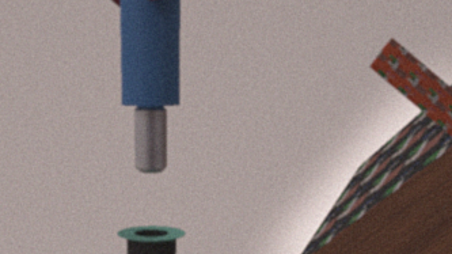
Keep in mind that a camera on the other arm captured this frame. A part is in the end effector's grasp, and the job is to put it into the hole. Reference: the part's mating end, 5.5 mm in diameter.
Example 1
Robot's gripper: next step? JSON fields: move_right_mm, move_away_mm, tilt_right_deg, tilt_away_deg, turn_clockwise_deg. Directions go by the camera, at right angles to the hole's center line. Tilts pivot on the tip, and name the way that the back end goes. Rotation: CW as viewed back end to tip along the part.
{"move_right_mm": 0.0, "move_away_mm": 0.0, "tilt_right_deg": 0, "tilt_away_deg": 0, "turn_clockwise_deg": 0}
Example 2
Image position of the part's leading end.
(151, 171)
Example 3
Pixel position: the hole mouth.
(151, 233)
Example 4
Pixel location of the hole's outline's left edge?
(134, 233)
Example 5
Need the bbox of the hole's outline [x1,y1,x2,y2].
[134, 229, 168, 237]
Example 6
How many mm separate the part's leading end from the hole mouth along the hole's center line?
10.7 mm
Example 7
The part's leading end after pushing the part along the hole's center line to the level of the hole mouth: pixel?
(151, 233)
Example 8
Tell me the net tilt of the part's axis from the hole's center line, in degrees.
0
